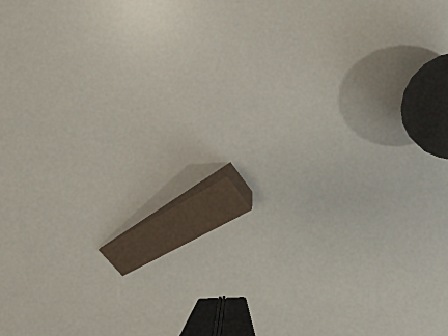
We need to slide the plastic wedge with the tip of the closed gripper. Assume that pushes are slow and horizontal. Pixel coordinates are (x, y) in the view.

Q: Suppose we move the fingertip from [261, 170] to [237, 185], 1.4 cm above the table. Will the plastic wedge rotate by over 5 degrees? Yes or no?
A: No
